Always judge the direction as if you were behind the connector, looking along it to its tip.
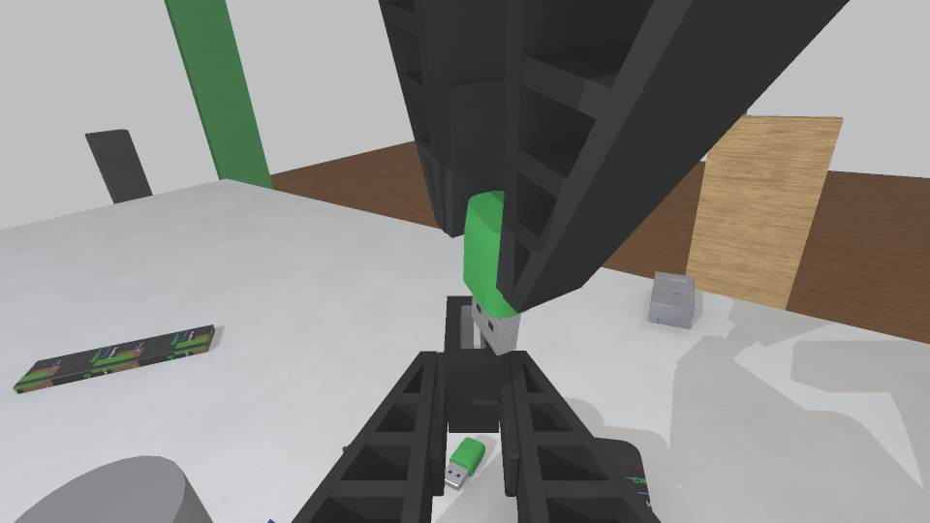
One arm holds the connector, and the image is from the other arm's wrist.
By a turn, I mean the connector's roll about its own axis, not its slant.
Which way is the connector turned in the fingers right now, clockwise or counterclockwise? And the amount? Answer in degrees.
clockwise, 4.2 degrees
